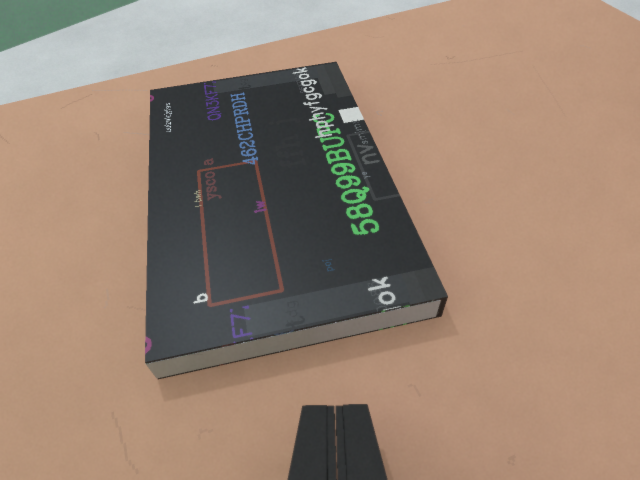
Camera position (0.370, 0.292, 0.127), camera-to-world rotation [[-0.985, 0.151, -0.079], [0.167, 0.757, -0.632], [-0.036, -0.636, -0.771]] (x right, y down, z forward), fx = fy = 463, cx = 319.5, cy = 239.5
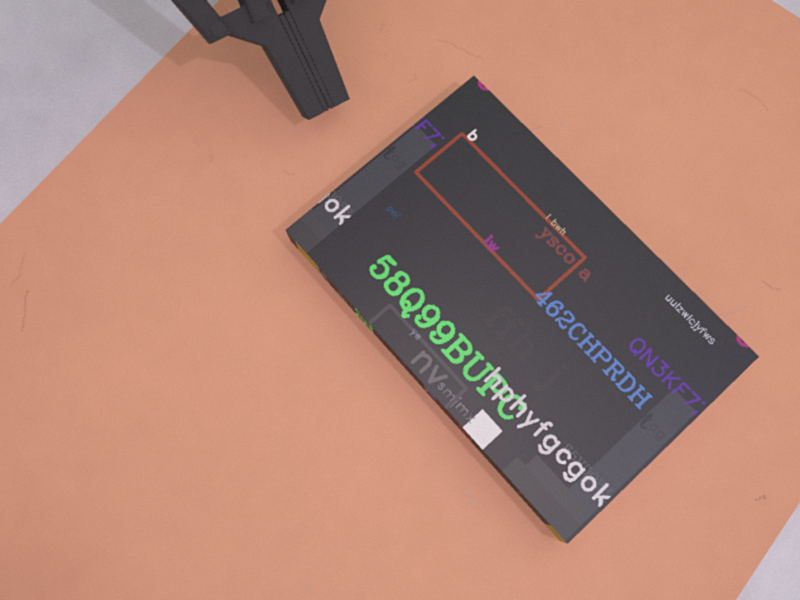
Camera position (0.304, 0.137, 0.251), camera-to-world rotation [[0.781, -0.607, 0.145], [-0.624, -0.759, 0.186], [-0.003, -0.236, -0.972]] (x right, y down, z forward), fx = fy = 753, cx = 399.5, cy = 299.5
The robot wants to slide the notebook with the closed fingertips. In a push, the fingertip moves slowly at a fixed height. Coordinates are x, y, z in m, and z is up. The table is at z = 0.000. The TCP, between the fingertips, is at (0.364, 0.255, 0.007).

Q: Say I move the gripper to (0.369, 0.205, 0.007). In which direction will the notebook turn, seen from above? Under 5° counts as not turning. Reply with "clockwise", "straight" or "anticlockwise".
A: straight
